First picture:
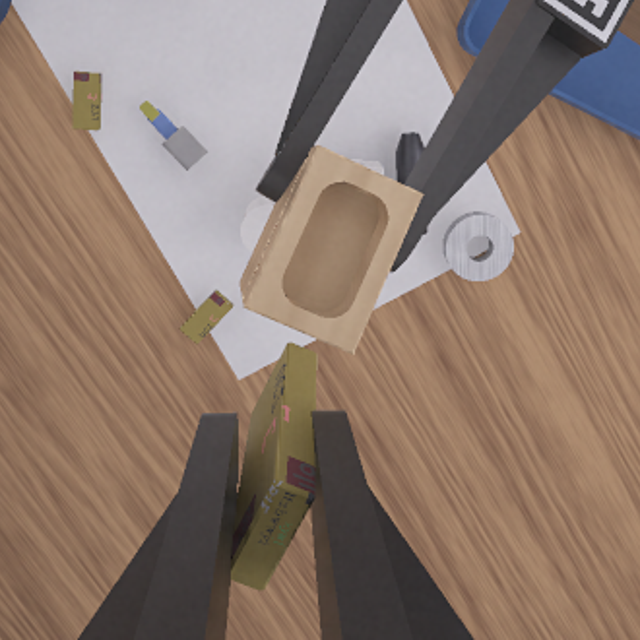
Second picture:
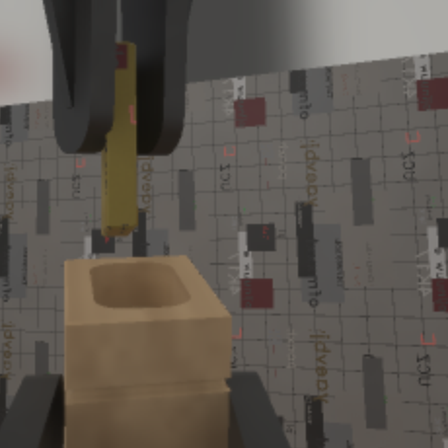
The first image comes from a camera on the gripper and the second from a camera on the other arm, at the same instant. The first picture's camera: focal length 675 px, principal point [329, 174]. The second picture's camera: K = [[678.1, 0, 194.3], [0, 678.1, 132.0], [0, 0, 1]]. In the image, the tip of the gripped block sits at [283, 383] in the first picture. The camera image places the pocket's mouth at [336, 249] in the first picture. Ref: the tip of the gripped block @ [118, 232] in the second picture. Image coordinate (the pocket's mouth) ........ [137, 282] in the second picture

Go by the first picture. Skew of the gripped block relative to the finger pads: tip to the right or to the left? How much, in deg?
Right, 4 deg
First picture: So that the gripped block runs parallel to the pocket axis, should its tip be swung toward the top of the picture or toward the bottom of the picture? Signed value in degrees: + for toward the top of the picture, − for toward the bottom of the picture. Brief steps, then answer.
Tip at [283, 383]
30 mm back along its center line: [270, 517]
If it were straight, that would be at [305, 451]
The difference has a component of 68.6 px toward the bottom of the picture
At about 8.34 px/mm, that's 68.6 / 8.34 = 8.2 mm
Its tail end leans asin(8.2 / 30) = 16° that way, so its tip points toward the top of the picture
Final answer: -16
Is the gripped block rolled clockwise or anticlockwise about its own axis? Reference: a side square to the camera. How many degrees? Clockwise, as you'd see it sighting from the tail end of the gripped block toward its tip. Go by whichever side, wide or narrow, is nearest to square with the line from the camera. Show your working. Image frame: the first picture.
Across its tip, its midline runs from [271, 378] to [295, 388]
Square to the camera, that would run from [270, 382] to [297, 384]
So it's rolled about 20° clockwise
Final answer: Clockwise, 20 deg
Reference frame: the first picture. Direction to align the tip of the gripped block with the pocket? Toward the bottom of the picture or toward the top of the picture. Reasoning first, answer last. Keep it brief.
Tip at [283, 383], pocket at [336, 249]
Gap along the axis ≈ 2.3 mm
Pushed straight in, it lands at [282, 379]
Its miss has a component of 128.4 px toward the bottom of the picture
Scale that way ≈ 5.92 px/mm
Offset = 128.4 / 5.92 = 21.7 mm
Final answer: Up
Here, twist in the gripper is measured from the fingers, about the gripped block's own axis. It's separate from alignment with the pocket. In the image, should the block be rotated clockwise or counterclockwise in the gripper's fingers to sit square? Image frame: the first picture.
counterclockwise
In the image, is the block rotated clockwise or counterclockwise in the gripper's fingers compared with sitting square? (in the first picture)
clockwise
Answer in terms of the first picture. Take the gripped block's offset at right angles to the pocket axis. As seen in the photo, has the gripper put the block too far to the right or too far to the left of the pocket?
It has put it too far to the left.
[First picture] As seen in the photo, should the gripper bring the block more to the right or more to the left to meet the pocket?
It should bring it more to the right.
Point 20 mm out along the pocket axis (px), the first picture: [359, 261]
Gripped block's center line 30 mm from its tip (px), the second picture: [117, 73]
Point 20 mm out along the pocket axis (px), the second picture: [137, 145]
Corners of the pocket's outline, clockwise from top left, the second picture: [88, 264], [169, 261], [196, 305], [95, 310]
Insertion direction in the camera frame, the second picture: [-0.01, 1.00, 0.07]
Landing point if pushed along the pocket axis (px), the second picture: [118, 245]
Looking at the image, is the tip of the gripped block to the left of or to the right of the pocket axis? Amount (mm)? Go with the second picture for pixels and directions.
Left, 2.9 mm
